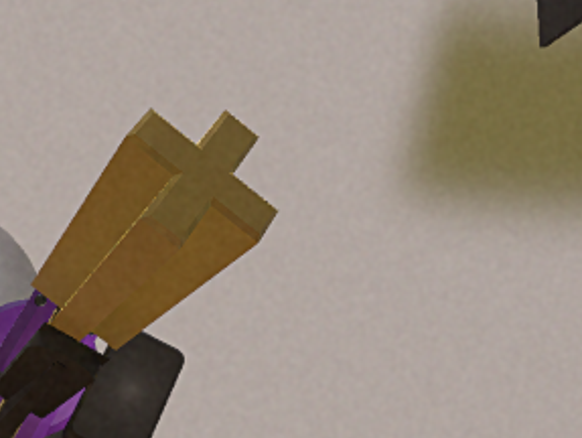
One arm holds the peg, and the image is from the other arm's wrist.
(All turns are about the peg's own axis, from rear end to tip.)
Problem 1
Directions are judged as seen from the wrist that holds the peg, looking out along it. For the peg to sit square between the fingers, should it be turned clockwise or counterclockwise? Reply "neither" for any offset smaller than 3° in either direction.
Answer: Clockwise
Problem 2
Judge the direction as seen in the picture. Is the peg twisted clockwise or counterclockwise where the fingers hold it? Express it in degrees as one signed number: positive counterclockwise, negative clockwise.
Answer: -8
